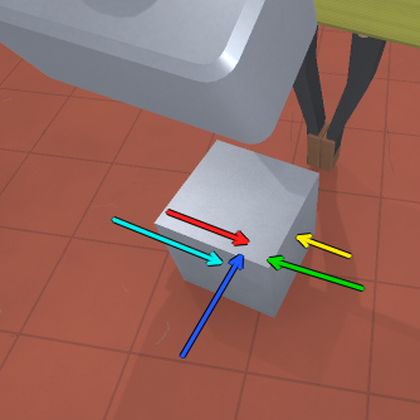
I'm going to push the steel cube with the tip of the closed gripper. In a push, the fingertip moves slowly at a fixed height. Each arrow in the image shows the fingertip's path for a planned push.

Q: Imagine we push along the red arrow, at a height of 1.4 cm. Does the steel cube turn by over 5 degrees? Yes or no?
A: No
